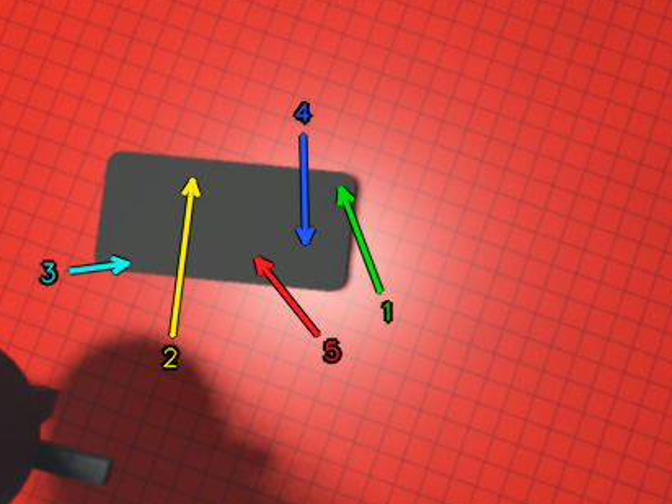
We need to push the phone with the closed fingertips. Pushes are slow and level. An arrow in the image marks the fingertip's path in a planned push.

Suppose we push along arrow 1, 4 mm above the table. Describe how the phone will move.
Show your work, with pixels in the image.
The push goes from [379, 290] to [341, 189].
In the image, it goes mostly up.
The center of mass is at [227, 221].
The push's line passes right of the center of mass.
Pushing up, right of the center of mass, turns it counterclockwise.
Answer: It slides, and turns counterclockwise by about 15° (seen from above).
